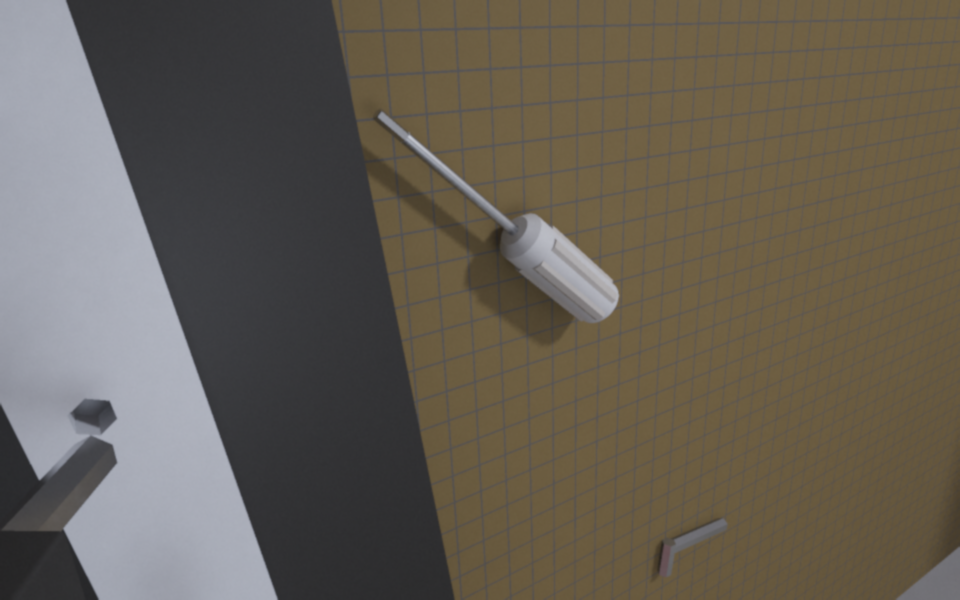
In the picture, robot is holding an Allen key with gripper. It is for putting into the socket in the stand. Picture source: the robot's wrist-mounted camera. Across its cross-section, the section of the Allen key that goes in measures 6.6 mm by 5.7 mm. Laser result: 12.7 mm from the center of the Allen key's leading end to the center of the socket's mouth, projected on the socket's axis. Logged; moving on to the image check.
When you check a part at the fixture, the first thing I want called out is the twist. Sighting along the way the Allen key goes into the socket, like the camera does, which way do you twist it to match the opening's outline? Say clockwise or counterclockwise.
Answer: counterclockwise
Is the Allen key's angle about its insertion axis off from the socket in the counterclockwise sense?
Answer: No.
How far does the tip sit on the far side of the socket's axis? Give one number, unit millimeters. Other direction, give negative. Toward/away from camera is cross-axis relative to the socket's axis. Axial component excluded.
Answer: -0.1
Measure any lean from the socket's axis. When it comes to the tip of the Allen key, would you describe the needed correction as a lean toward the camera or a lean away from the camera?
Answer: Away
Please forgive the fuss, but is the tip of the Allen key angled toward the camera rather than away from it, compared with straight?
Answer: Yes
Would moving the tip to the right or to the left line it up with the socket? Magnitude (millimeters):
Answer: 0.0 mm
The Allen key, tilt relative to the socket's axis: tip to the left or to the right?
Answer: right
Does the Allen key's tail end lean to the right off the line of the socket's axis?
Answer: no
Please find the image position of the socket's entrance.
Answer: [92, 417]
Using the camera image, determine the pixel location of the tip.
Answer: [97, 452]
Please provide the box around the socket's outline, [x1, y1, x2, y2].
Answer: [68, 398, 116, 435]
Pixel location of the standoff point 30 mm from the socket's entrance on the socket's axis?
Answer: [105, 513]
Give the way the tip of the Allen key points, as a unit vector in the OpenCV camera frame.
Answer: [0.00, -0.39, 0.92]
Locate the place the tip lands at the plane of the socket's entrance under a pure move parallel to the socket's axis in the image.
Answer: [92, 416]
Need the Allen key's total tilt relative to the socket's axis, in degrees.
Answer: 32
